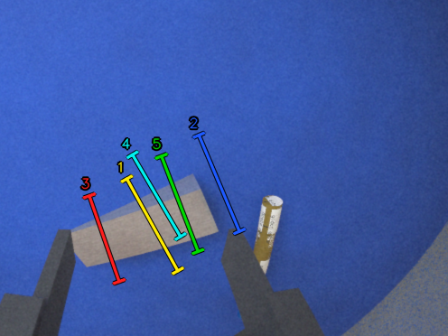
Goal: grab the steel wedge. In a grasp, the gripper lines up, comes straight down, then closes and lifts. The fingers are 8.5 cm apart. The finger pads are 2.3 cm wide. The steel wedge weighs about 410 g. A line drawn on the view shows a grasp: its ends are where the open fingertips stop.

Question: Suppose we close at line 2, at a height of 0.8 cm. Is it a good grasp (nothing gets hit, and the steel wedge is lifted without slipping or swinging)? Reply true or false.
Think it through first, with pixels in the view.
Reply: Open fingertips: [198, 135] and [239, 231]
Way in: clear.
Between the pads: nothing. They close 0.2 cm to the side of it.
Answer: false
